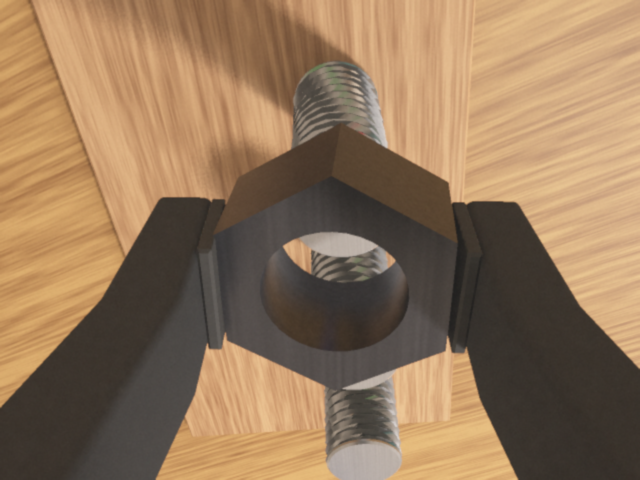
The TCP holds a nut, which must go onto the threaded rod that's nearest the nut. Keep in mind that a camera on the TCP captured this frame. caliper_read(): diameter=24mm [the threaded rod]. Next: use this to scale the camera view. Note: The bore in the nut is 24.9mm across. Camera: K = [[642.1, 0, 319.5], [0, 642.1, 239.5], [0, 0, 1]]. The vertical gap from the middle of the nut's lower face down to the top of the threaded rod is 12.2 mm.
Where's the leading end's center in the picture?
(342, 230)
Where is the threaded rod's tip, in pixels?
(343, 217)
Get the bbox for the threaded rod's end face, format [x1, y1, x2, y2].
[292, 175, 394, 256]
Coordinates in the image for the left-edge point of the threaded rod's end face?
(292, 221)
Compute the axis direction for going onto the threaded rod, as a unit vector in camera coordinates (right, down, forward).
[-0.01, -0.63, 0.78]
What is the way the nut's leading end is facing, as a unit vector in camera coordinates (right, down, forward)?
[0.10, -0.54, 0.83]
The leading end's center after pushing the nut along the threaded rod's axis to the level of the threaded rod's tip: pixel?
(340, 194)
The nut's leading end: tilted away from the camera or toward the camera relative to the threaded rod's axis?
away
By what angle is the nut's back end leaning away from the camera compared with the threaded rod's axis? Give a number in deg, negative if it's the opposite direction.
-6.4
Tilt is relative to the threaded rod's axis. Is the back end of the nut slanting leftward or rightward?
It slants leftward.
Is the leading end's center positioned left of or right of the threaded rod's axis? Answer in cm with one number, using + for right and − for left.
0.0
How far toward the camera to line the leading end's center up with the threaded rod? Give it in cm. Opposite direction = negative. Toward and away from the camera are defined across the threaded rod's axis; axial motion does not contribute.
-0.6
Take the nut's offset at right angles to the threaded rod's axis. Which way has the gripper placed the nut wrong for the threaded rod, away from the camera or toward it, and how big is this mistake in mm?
Toward the camera, 6 mm.
